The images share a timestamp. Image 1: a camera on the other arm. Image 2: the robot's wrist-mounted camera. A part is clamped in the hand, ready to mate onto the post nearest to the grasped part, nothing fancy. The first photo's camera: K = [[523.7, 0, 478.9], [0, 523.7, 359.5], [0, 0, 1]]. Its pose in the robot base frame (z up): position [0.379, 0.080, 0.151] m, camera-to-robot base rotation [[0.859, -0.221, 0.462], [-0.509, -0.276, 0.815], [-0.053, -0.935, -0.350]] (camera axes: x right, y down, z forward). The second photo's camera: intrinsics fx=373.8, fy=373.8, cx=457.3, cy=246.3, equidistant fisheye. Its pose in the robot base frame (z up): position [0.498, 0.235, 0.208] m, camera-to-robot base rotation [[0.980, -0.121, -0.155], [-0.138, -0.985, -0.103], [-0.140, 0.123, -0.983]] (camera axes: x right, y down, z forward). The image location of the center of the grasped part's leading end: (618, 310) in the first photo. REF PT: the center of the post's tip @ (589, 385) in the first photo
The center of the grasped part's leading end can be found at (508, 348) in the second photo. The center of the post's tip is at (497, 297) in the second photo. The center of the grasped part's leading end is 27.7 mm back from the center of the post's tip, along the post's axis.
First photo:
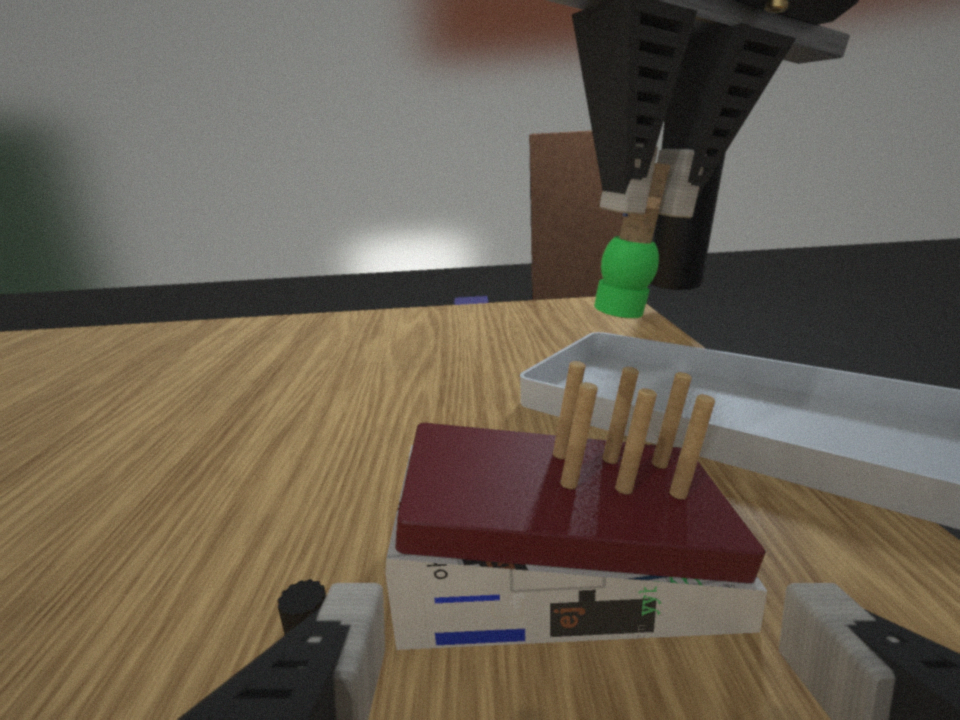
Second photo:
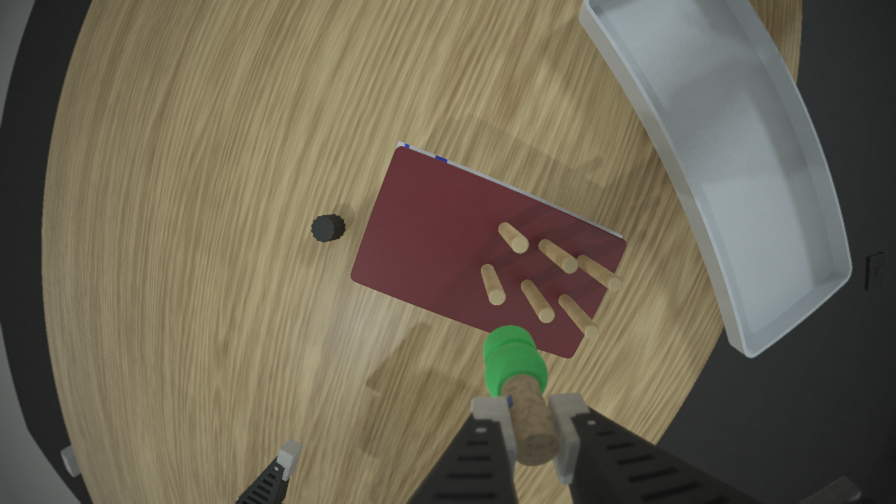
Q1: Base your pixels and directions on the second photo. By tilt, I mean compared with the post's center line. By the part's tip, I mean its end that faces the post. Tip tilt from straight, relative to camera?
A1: 2.0° toward the camera.

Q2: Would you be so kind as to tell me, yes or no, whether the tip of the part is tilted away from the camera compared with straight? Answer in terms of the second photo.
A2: No

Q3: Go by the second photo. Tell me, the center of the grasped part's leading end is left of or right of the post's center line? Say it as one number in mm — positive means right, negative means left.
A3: -2.0

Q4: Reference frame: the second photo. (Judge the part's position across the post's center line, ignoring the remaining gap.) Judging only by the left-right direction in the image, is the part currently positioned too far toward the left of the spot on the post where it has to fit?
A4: Yes

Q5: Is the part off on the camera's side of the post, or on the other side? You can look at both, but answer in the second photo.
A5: the other side

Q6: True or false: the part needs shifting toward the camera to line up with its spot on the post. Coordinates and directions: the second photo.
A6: True
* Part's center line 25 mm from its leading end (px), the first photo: (637, 228)
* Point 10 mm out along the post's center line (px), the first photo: (594, 357)
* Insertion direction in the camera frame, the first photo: [-0.11, 0.93, 0.35]
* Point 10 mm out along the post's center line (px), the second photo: (501, 307)
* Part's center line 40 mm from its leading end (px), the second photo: (534, 440)
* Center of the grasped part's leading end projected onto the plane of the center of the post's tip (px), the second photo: (497, 314)
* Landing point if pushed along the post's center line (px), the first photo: (600, 393)

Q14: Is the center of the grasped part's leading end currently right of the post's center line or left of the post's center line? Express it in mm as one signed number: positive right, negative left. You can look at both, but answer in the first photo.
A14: +4.1

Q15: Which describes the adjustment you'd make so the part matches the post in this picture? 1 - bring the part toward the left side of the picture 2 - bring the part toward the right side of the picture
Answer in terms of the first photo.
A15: 1
